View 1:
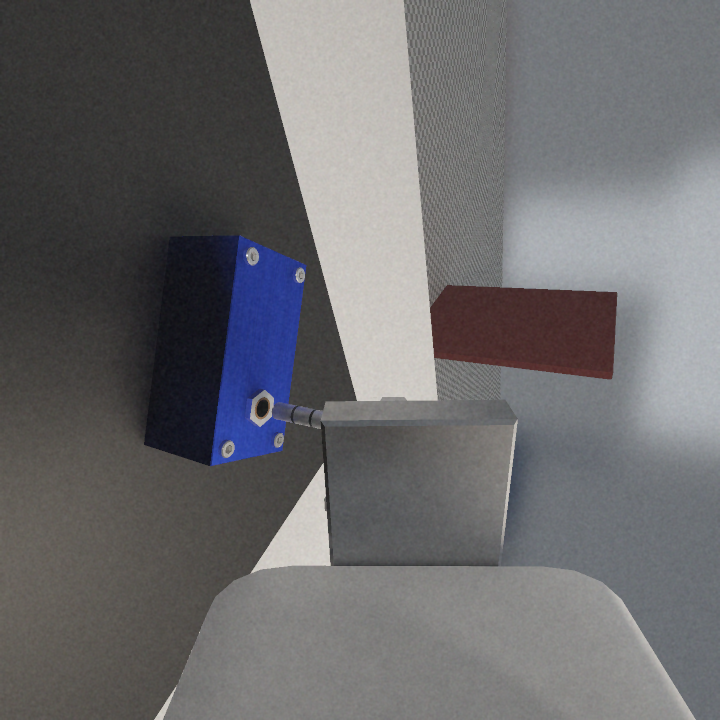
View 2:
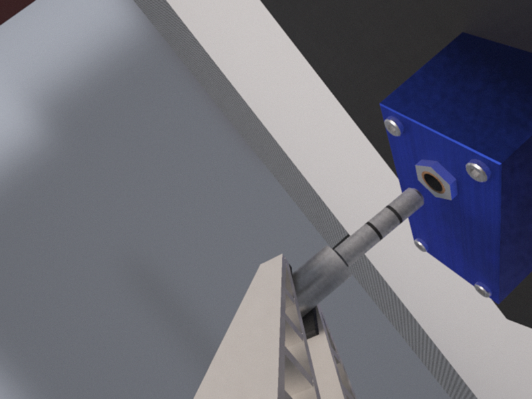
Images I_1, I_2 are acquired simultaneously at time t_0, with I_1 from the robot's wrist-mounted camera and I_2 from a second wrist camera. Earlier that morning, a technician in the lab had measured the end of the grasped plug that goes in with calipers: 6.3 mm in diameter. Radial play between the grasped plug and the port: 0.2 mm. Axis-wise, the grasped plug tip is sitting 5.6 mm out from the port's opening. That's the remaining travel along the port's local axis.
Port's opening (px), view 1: [262, 408]
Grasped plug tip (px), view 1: [275, 410]
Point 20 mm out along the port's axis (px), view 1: [306, 417]
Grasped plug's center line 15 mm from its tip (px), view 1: [309, 417]
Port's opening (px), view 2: [433, 182]
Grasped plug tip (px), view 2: [418, 194]
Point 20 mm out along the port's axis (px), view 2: [383, 227]
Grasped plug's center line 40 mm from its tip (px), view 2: [311, 283]
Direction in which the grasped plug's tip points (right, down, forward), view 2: [0.78, -0.62, 0.11]
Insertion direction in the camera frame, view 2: [0.75, -0.64, 0.14]
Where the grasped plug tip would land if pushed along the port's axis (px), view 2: [431, 182]
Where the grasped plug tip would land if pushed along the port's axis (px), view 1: [263, 407]

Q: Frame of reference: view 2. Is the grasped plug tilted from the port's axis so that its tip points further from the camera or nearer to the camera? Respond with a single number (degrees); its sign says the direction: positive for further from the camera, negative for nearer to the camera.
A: -1.4

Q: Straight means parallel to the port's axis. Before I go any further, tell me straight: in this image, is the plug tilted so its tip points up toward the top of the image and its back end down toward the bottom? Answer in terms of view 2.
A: No

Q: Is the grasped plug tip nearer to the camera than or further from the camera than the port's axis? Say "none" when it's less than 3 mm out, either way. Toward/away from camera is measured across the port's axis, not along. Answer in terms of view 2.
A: none

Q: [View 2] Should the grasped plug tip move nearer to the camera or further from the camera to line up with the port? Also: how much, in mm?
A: Nearer, 0.5 mm
